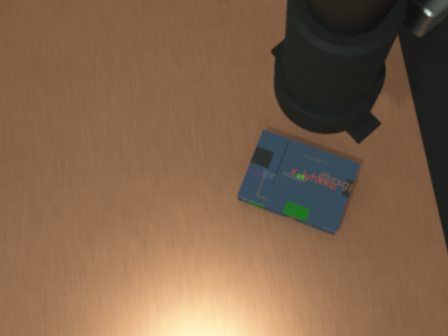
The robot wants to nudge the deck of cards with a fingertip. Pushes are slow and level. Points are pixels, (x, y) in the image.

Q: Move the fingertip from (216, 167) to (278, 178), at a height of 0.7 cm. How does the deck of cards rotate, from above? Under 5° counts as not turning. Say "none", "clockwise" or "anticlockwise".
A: none
